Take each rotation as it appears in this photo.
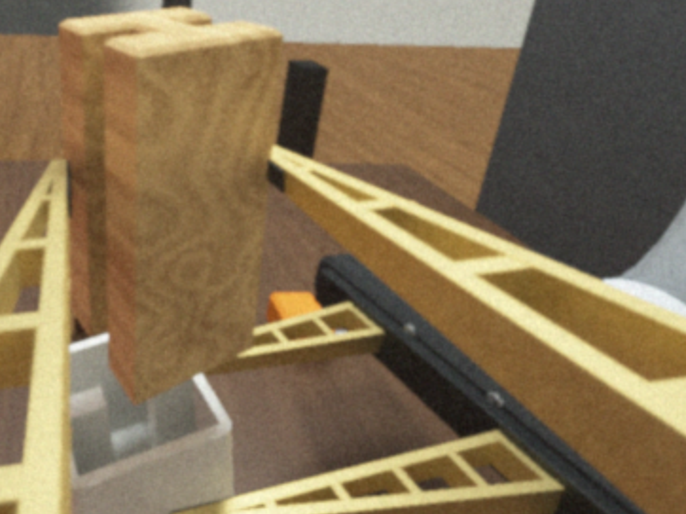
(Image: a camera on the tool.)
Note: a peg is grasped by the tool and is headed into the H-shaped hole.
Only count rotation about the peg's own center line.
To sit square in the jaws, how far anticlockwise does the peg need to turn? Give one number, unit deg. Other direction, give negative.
-23
